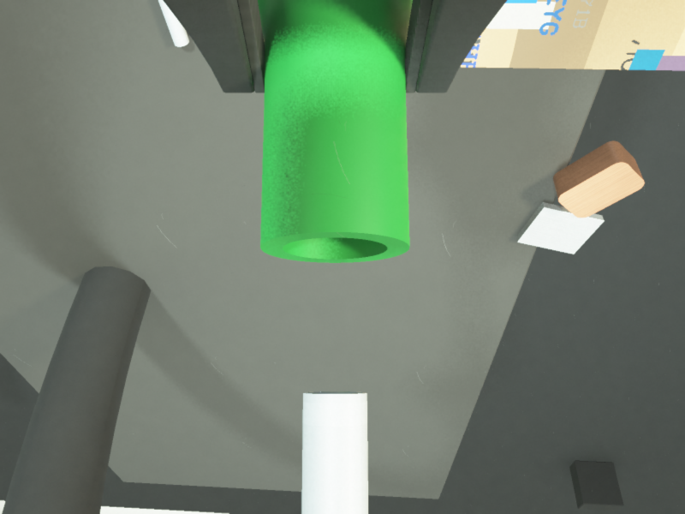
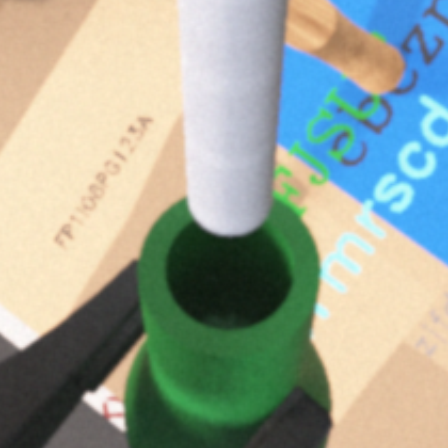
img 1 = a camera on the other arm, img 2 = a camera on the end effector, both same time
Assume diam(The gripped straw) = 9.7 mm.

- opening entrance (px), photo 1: [335, 249]
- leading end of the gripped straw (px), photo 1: [335, 392]
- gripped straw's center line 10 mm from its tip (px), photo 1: [335, 462]
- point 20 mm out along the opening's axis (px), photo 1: [335, 377]
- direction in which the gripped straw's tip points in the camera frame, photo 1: [0.00, -0.98, 0.20]
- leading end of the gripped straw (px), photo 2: [230, 196]
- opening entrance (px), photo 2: [229, 268]
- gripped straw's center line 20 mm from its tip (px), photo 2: [231, 113]
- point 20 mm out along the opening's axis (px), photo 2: [230, 204]
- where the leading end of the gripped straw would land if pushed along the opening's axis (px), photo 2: [229, 268]
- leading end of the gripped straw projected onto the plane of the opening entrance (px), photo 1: [335, 249]
